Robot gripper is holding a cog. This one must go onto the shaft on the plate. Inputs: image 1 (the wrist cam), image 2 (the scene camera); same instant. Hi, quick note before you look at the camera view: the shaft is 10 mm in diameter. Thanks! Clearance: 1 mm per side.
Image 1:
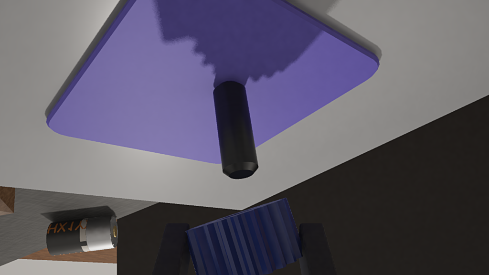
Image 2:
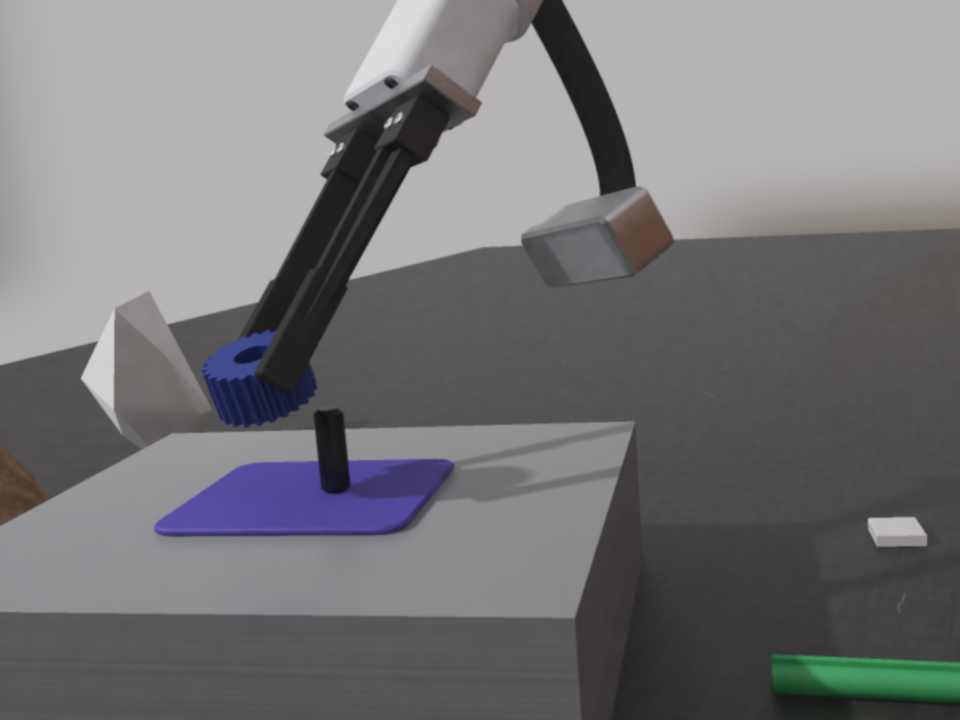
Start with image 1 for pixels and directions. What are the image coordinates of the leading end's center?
(235, 214)
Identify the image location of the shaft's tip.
(241, 174)
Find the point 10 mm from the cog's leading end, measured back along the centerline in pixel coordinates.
(245, 246)
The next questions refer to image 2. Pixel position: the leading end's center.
(268, 400)
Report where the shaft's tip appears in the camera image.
(327, 408)
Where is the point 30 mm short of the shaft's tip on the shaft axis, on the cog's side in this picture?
(318, 318)
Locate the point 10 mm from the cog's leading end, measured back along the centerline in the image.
(258, 373)
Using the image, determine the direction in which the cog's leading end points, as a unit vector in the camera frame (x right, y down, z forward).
[0.23, 0.87, 0.45]
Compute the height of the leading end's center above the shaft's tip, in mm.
5.5
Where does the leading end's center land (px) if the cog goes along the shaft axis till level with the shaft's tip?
(270, 416)
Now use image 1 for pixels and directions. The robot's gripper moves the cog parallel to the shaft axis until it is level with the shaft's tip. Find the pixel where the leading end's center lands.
(233, 197)
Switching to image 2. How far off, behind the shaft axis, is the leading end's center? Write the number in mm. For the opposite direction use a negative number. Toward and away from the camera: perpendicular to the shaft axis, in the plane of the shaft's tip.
-3.5
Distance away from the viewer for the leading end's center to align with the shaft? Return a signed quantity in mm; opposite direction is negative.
3.5
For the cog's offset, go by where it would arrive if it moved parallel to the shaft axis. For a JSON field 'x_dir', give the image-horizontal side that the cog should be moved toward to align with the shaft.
right
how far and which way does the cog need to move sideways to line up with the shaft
18.8 mm right
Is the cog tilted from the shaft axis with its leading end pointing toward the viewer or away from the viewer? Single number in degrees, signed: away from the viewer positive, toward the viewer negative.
15.2
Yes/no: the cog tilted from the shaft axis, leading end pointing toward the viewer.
no
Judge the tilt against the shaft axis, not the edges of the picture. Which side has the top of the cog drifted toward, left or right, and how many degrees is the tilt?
Left, 11.7°
